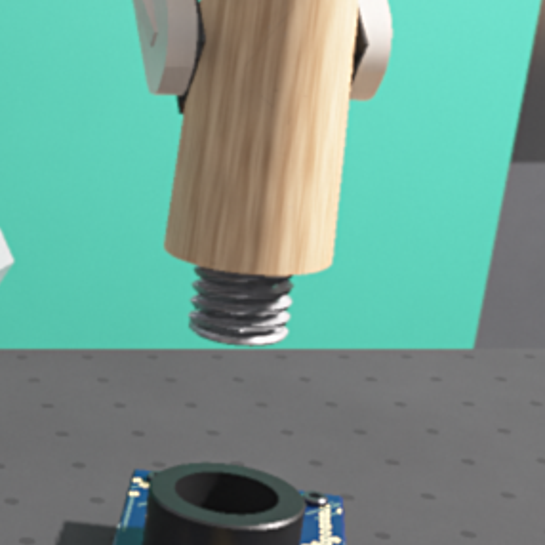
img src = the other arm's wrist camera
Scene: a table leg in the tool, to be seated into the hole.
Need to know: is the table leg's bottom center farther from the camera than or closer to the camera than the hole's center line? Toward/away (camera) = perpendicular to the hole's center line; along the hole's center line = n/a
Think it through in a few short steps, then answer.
Bottom at (236, 331), hole at (226, 492)
Gap along the axis ≈ 27.7 mm
Pushed straight in, it lands at (216, 488)
Its miss has a component of 3.0 px farther from the camera
Scale that way ≈ 2.39 px/mm
Offset = 3.0 / 2.39 = 1.3 mm
=> farther
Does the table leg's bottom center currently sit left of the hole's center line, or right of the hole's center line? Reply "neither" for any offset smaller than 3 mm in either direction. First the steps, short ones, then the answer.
Bottom at (236, 331), hole at (226, 492)
Gap along the axis ≈ 27.7 mm
Pushed straight in, it lands at (216, 488)
Its miss has a component of 10.4 px left
Scale that way ≈ 6.12 px/mm
Offset = 10.4 / 6.12 = 1.7 mm
=> neither
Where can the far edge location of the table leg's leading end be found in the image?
(238, 319)
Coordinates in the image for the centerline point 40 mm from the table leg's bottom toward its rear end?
(268, 78)
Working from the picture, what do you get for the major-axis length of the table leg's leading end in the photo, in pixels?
92 px
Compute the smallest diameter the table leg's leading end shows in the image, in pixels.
27 px
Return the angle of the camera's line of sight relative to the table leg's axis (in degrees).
73°
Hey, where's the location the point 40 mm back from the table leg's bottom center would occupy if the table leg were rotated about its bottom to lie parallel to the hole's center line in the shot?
(268, 78)
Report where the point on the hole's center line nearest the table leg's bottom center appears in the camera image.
(246, 335)
